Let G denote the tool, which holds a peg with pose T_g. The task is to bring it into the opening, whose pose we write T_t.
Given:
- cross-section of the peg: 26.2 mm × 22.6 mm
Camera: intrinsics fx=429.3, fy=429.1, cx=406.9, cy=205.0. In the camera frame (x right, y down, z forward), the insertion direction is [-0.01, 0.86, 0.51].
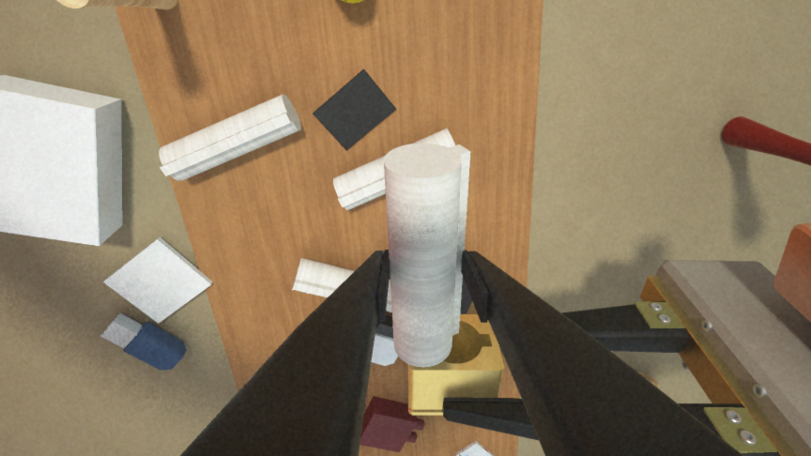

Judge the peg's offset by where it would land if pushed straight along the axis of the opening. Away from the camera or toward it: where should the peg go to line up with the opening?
Away from it
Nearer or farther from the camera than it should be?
nearer
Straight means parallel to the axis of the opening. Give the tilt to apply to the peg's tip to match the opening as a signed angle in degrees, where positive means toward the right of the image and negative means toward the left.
-1.5°
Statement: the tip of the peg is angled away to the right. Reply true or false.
true
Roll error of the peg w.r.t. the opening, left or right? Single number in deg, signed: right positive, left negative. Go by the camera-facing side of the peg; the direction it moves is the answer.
28.5
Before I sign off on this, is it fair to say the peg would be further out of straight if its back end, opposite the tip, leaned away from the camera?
No
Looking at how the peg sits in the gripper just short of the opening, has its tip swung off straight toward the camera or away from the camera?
Its tip has swung 2.0° away from the camera.
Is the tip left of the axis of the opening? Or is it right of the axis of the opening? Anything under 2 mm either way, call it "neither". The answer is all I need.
left
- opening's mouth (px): (453, 340)
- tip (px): (422, 342)
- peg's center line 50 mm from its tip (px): (422, 239)
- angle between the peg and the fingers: 68.1 degrees
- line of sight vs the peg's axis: 39.9 degrees
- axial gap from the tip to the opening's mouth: 7 mm
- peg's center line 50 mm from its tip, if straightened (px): (427, 236)
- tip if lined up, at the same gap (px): (454, 328)
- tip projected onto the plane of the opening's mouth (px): (422, 354)
